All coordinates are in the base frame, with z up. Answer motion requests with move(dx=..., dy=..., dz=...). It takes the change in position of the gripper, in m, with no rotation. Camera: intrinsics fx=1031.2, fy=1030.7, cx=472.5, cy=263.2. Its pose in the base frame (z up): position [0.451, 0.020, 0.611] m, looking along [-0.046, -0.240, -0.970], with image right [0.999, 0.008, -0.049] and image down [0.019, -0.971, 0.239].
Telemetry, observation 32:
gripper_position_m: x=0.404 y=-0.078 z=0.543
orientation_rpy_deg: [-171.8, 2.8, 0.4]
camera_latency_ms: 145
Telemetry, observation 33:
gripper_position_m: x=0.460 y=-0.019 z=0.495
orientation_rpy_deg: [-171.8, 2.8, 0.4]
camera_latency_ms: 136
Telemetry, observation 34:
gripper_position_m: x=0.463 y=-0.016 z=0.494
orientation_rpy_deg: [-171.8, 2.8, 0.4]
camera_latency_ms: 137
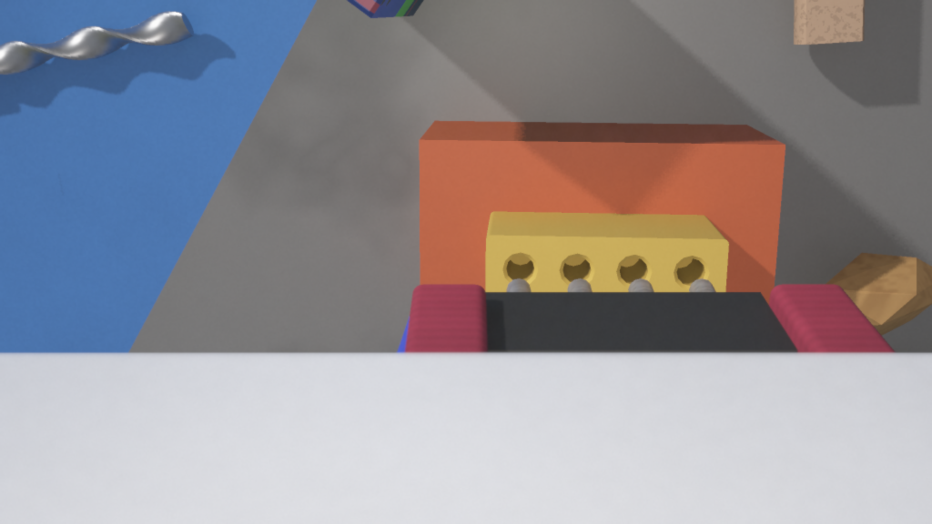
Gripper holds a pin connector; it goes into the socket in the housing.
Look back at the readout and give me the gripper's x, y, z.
x=0.463 y=-0.016 z=0.494
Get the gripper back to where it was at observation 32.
move(dx=-0.059, dy=-0.062, dz=0.049)
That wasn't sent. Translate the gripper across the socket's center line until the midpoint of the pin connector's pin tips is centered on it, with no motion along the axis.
move(dx=0.000, dy=0.000, dz=0.000)
